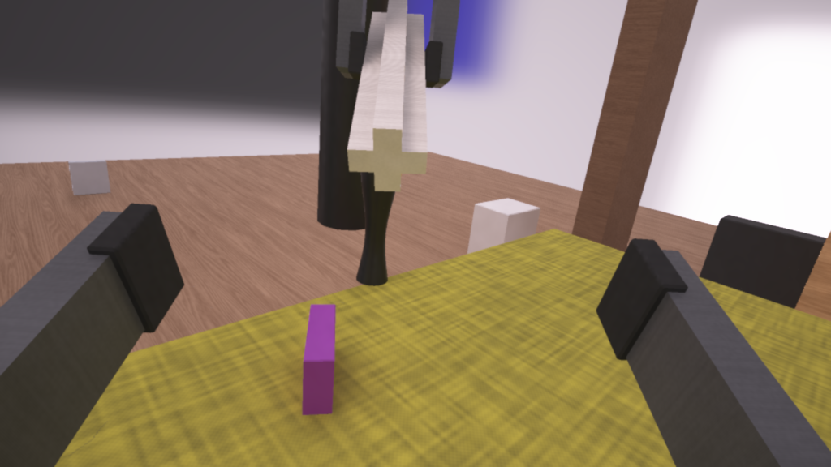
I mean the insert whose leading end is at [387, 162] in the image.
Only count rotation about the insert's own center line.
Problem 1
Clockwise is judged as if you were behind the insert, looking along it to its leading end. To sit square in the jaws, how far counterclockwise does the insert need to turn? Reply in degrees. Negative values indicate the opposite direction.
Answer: 4
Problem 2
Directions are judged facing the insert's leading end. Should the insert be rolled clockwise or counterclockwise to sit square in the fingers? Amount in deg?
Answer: clockwise, 4°
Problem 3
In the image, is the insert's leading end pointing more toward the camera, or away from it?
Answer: toward
